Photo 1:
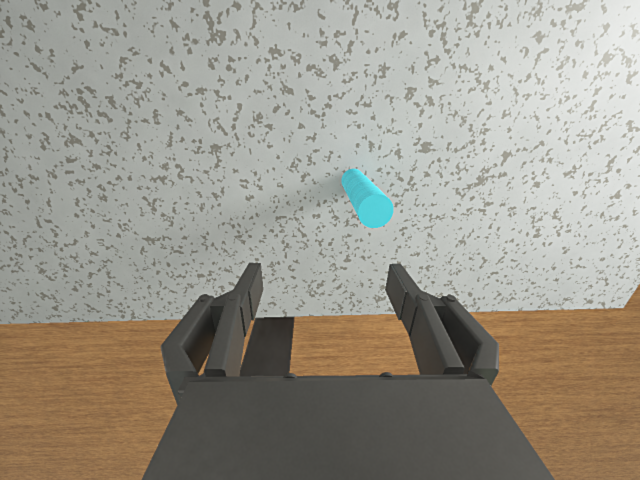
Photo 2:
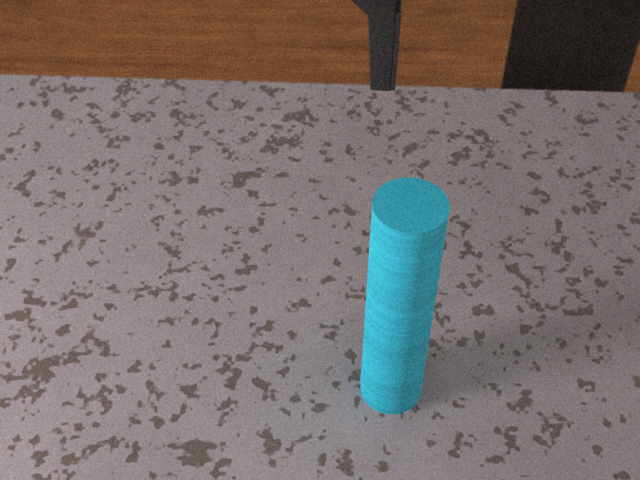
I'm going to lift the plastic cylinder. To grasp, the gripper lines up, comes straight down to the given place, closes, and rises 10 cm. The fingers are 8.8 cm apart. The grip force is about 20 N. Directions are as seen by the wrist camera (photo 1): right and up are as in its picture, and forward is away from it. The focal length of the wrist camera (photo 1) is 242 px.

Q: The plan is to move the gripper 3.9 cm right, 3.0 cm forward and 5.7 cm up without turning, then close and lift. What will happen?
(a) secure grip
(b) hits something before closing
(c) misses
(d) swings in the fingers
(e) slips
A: a

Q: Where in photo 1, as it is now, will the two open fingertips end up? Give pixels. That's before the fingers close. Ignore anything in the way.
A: (318, 202) and (423, 203)

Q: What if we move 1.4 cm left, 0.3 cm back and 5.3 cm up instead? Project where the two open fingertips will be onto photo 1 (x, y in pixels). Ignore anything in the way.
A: (241, 199) and (368, 201)

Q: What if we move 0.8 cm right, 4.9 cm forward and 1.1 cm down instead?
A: (283, 280) and (380, 280)

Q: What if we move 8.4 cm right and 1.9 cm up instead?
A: (383, 248) and (505, 249)

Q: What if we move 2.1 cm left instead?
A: (232, 276) and (358, 277)

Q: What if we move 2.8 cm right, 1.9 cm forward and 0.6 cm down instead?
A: (304, 280) and (415, 280)

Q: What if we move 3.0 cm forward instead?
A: (271, 271) and (377, 271)

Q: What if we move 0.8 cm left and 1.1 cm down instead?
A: (250, 291) and (375, 292)

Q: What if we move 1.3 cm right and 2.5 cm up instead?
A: (281, 241) and (405, 242)
